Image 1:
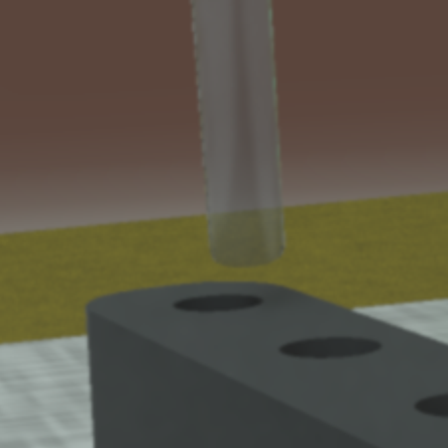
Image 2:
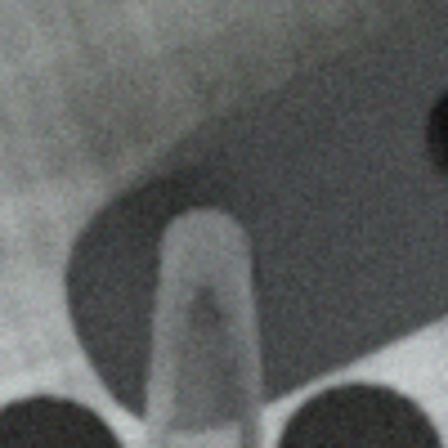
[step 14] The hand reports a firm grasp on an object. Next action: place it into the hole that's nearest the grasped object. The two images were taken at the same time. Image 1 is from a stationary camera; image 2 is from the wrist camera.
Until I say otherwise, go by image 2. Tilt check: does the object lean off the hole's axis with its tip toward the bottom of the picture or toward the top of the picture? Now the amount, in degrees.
up, 0.5°

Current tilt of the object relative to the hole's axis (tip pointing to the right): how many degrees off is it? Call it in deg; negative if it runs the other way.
-9.9

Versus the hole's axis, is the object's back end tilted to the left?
no

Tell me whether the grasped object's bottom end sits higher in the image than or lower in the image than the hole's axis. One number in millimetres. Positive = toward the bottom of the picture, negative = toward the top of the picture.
-4

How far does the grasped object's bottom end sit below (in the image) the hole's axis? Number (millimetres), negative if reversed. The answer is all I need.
-4

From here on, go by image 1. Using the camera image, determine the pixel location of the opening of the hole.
[218, 303]

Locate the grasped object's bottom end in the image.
[247, 256]

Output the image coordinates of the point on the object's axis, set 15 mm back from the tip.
[239, 125]

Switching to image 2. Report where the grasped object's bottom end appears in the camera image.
[205, 250]

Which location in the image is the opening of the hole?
[204, 275]

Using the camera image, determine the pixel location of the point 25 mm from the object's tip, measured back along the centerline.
[205, 325]

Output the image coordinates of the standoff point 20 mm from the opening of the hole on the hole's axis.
[165, 330]

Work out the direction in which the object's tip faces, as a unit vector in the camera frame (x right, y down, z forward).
[0.01, 0.00, 1.00]

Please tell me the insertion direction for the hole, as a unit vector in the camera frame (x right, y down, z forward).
[0.18, 0.01, 0.98]

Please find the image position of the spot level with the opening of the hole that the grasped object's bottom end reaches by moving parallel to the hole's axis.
[214, 238]

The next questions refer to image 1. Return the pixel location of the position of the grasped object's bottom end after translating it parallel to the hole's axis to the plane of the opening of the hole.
[249, 303]
